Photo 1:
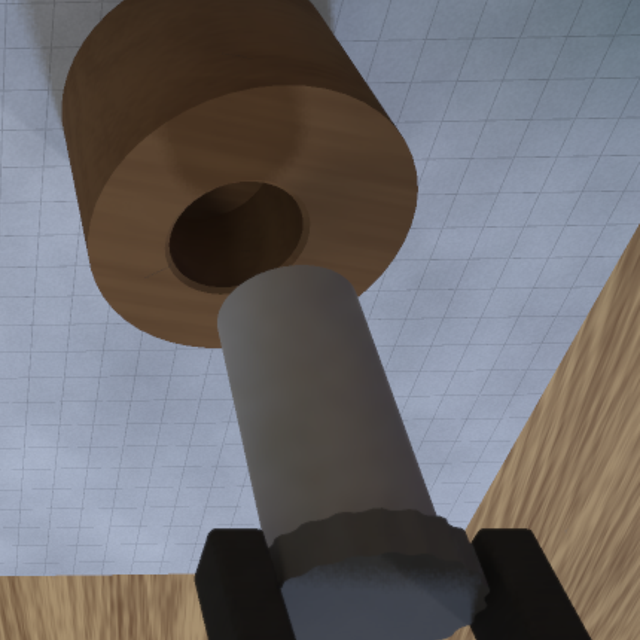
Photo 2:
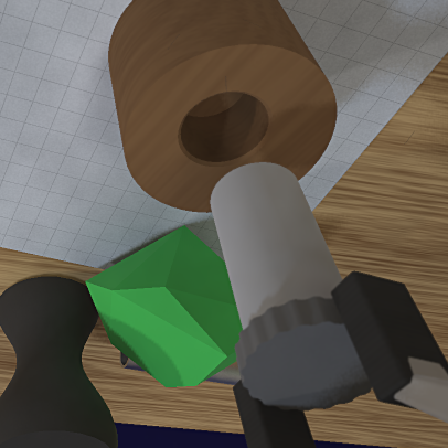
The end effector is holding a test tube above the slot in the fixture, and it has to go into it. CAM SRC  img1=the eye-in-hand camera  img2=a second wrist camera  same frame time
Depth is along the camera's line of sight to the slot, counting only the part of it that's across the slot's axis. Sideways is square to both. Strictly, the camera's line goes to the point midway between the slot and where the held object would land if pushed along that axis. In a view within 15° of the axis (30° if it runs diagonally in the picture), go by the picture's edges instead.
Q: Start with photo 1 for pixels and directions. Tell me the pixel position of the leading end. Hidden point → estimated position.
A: (285, 310)
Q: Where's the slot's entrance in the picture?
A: (236, 239)
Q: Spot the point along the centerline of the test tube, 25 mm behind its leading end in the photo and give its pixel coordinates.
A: (317, 423)
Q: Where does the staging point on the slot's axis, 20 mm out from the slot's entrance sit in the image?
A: (262, 306)
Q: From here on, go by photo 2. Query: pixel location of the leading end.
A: (253, 195)
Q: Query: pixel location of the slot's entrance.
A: (225, 130)
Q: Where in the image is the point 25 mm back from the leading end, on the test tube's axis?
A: (276, 259)
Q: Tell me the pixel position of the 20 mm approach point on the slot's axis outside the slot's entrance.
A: (241, 174)
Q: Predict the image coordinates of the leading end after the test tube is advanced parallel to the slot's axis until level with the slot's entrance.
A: (232, 138)
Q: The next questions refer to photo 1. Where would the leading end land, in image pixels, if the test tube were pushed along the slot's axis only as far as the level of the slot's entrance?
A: (250, 225)
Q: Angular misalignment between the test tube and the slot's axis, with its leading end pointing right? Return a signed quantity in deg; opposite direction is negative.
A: 4
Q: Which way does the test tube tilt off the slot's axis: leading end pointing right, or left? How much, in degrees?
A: 4 degrees right
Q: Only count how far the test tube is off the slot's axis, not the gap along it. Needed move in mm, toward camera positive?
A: -2 mm
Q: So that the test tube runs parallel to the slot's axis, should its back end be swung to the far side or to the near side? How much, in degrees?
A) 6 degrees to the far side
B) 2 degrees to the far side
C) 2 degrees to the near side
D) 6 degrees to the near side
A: C
